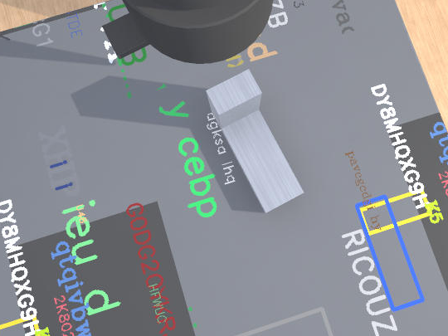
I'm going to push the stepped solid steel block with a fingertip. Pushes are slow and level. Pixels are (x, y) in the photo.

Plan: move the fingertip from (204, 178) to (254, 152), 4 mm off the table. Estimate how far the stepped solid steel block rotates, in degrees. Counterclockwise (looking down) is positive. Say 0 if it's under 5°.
22
